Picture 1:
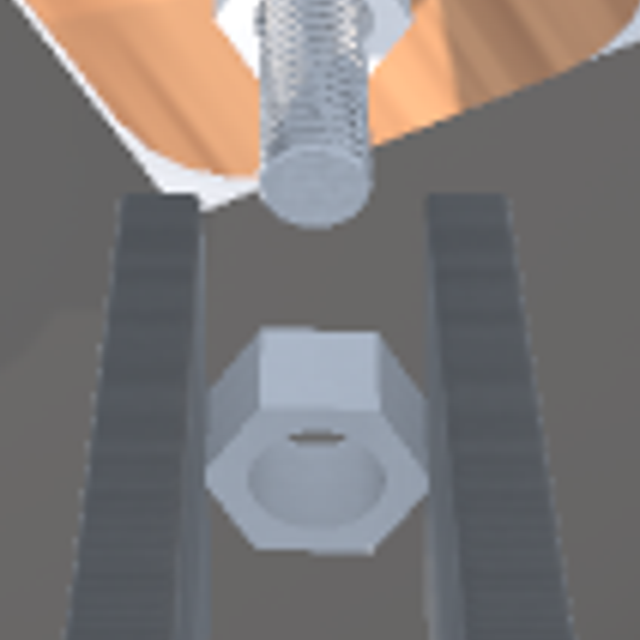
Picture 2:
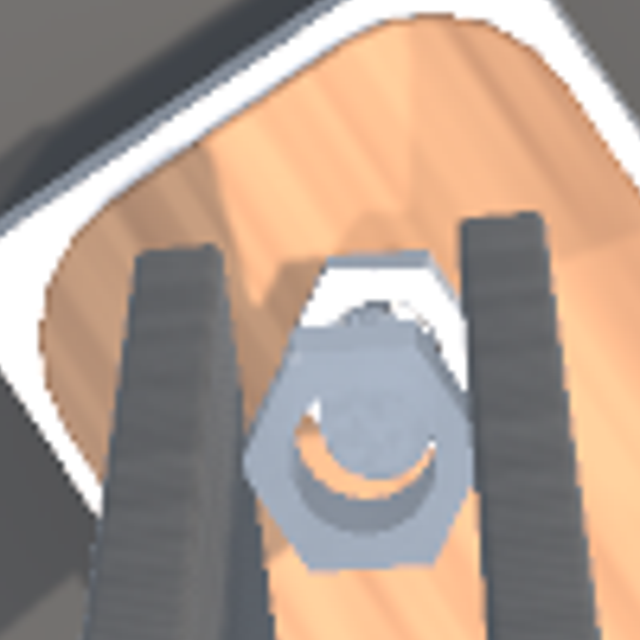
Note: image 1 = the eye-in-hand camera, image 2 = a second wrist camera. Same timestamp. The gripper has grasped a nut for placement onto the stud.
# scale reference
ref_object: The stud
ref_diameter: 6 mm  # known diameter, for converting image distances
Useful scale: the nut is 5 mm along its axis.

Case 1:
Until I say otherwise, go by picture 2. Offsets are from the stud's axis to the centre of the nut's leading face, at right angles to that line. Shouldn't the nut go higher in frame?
No
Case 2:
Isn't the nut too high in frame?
Yes
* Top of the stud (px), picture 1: [314, 189]
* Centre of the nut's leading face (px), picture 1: [316, 397]
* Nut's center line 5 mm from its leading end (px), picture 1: [316, 479]
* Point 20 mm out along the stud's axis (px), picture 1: [317, 508]
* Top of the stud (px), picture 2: [377, 422]
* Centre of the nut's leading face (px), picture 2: [365, 426]
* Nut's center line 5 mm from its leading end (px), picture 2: [363, 458]
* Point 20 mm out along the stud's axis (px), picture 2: [366, 542]
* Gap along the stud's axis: 11.3 mm
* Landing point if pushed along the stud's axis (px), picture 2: [371, 367]
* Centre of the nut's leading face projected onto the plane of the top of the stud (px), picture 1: [314, 226]
